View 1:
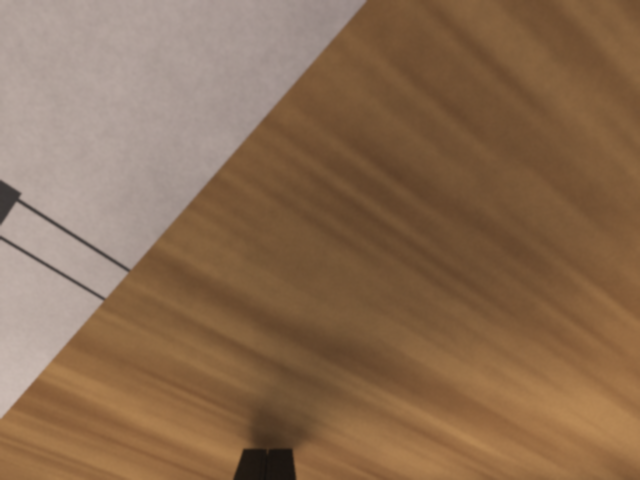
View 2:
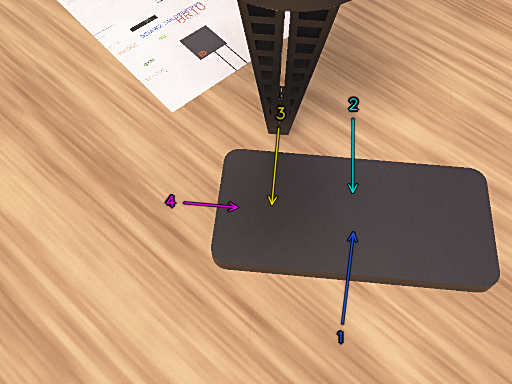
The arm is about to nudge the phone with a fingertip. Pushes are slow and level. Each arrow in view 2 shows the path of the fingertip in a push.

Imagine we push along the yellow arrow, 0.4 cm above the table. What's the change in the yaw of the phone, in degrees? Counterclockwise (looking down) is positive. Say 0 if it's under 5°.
21
